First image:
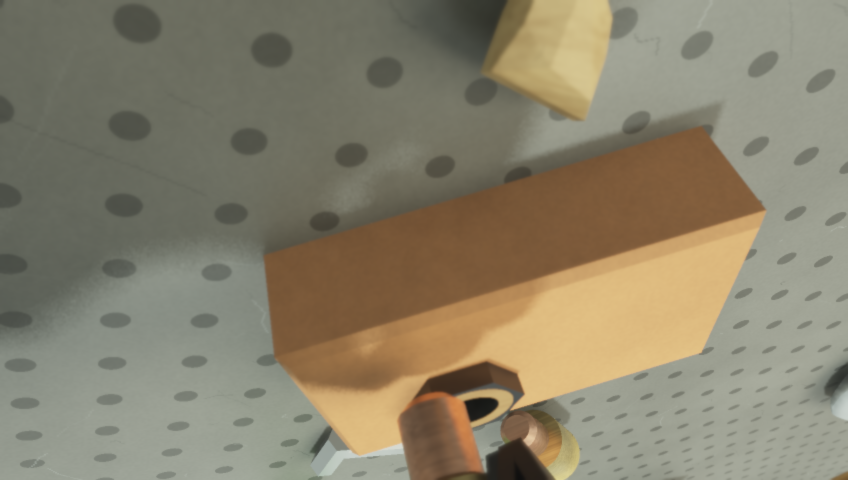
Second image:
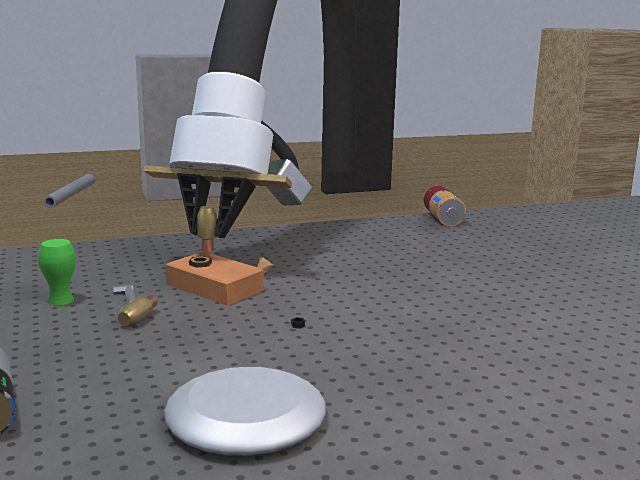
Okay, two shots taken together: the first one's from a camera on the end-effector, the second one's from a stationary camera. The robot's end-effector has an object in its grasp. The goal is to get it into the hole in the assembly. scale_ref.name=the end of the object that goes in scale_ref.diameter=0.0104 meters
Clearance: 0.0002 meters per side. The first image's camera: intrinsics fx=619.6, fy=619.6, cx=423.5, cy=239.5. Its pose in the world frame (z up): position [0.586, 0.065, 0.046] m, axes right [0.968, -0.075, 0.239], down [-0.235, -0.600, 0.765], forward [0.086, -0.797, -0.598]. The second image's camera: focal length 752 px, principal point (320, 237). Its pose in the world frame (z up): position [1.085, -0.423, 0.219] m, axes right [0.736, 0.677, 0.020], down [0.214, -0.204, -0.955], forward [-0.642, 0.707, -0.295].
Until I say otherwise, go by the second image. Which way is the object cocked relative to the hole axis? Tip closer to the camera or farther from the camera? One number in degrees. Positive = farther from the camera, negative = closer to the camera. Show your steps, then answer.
If it were straight, the object would be seen about 72° from end-on
It's seen about 72° from end-on
Its back end leans 72 - 72 = 0°
Answer: 0
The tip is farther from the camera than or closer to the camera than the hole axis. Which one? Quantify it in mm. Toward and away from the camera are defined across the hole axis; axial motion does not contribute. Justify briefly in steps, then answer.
The second image: tip at (207, 251), hole at (200, 259)
The first image: tip at (428, 404), hole at (468, 411)
Let g be the gap along the axis, d the offset away from the second image's camera, and s the offset to the right in the second image
s ≈ 6.4 mm
In the second image it looks 6.8 mm out along the axis: 0.95 g + 0.32 d = 6.8
In the first image it looks -5.5 mm across the axis (right is positive): -0.72 d + 0.69 s = -5.5
Solving: g = 2.5 mm, d = 13.8 mm
Answer: farther, 13.8 mm
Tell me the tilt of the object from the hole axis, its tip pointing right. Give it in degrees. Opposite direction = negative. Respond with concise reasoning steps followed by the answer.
Tip at (207, 251)
30 mm back along its center line: (207, 218)
If it were straight, that would be at (206, 218)
The difference has a component of 0.4 px right
At about 1.16 px/mm, that's 0.4 / 1.16 = 0.3 mm
Its back end leans asin(0.3 / 30) = 1° that way, so its tip points left
Answer: -1
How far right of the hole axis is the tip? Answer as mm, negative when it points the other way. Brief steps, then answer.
Tip at (207, 251), hole at (200, 259)
Gap along the axis ≈ 2.5 mm
Pushed straight in, it lands at (207, 254)
Its miss has a component of 7.5 px right
Scale that way ≈ 1.16 px/mm
Offset = 7.5 / 1.16 = 6.5 mm
Answer: +6.5
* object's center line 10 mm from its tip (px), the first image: (445, 469)
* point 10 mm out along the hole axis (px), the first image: (486, 468)
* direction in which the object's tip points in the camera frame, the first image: [-0.24, -0.76, 0.61]
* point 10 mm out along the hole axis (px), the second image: (199, 248)
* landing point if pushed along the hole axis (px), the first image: (424, 389)
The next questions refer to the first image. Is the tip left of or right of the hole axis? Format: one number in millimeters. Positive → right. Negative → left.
-5.9
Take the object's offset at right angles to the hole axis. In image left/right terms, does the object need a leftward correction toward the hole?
No
